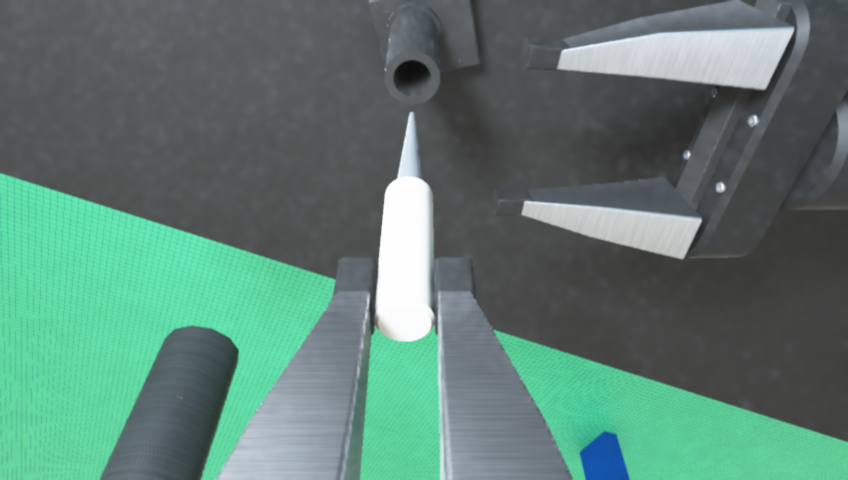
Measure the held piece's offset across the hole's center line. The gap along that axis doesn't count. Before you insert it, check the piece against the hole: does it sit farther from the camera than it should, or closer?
Closer
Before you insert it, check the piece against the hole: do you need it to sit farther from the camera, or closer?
Farther
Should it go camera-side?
No.
